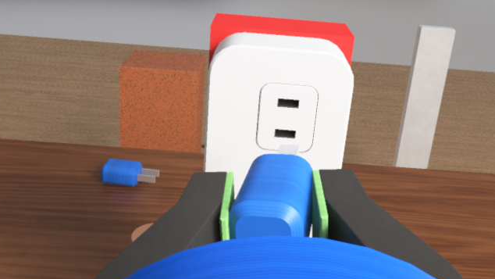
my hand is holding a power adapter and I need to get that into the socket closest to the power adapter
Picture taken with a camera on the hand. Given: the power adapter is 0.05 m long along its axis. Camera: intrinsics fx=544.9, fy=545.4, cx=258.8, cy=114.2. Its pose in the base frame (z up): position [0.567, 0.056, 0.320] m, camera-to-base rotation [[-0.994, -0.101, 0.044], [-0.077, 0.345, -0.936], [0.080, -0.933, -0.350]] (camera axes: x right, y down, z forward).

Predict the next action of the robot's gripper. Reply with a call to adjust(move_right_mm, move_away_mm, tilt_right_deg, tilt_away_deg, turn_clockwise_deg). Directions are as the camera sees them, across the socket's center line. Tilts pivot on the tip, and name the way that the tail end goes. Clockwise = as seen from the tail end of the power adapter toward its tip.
adjust(0.2, -1.8, 9, 2, 6)
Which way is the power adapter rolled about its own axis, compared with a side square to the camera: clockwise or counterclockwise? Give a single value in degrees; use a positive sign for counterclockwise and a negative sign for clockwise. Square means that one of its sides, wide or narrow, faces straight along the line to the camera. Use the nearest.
16
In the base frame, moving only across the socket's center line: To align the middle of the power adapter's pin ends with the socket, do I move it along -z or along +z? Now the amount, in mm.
+z, 1.8 mm
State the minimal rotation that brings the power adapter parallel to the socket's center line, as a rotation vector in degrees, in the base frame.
[0, 0, 10]
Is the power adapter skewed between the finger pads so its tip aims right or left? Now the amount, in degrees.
right, 10°
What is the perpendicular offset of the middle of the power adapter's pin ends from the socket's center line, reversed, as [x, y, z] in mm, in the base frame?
[0.1, 0.0, 1.8]
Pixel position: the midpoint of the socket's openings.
(286, 118)
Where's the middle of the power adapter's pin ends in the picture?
(290, 164)
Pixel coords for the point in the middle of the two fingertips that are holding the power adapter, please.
(273, 204)
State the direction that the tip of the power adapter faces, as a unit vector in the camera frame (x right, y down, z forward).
[0.18, -0.34, 0.92]
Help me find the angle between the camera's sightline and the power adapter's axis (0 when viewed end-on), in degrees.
26°
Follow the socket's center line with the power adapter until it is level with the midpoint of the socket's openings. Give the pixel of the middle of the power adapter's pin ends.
(286, 123)
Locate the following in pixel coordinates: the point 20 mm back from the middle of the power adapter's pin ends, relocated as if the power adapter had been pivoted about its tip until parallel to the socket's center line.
(293, 194)
